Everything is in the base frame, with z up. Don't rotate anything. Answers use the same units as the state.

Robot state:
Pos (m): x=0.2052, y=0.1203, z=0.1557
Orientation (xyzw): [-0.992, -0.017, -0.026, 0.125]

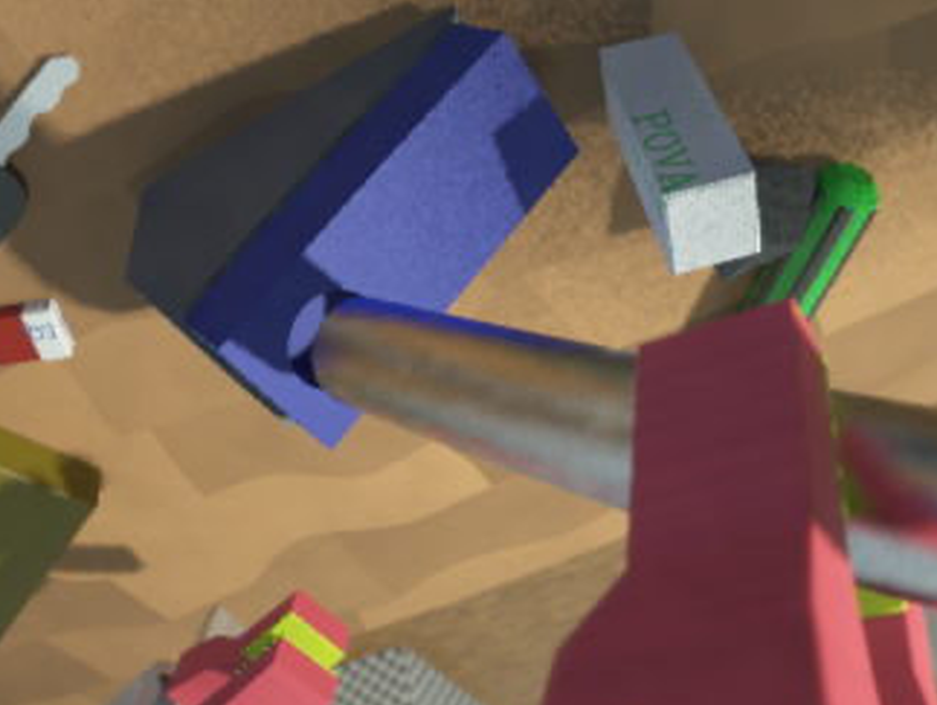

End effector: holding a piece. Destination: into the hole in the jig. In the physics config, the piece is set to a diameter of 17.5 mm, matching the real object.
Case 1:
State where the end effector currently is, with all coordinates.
x=0.2052, y=0.1203, z=0.1557

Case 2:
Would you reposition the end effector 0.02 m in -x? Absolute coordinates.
x=0.1852, y=0.1203, z=0.1557
